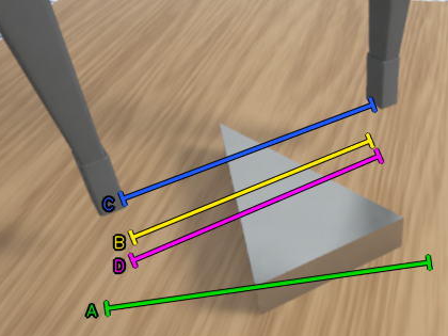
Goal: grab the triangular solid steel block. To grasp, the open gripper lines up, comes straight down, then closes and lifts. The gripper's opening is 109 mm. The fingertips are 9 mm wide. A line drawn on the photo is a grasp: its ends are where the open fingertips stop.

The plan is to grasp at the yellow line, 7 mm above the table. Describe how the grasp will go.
It's held firmly, and lifts cleanly.
